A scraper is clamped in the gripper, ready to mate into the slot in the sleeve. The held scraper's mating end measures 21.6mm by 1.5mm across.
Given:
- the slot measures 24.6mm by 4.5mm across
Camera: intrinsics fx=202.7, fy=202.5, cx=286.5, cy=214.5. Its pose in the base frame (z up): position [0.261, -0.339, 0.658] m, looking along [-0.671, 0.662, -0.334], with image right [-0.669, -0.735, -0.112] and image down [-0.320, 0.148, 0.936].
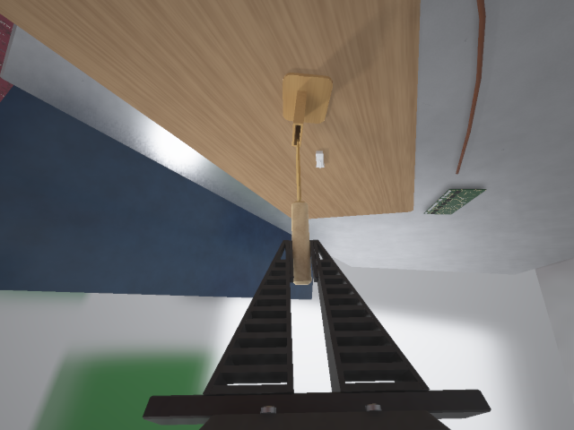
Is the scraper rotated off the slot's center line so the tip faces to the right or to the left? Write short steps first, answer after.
Tip at (297, 144)
50 mm back along its center line: (299, 198)
If it were straight, that would be at (291, 198)
The difference has a component of 8.1 px to the right
At about 1.31 px/mm, that's 8.1 / 1.31 = 6.2 mm
Its tail end leans asin(6.2 / 50) = 7° that way, so its tip points to the left
=> Left
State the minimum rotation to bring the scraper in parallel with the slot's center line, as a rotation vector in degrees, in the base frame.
[-6, 4, 0]
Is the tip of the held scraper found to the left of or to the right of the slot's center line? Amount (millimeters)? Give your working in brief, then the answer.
Tip at (297, 144), slot at (297, 136)
Gap along the axis ≈ 9.4 mm
Pushed straight in, it lands at (298, 135)
Its miss has a component of 1.0 px to the right
Scale that way ≈ 1.16 px/mm
Offset = 1.0 / 1.16 = 0.9 mm
=> 0.9 mm right
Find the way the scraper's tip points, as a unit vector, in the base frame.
[0.08, 0.10, -0.99]
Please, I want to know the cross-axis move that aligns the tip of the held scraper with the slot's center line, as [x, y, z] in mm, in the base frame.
[0.3, 1.0, 0.0]
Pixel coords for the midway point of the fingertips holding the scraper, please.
(300, 242)
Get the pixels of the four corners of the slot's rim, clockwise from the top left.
(295, 125), (300, 125), (298, 145), (294, 145)
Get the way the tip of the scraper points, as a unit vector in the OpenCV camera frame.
[-0.01, -0.94, 0.34]
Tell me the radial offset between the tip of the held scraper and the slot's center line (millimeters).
1.0
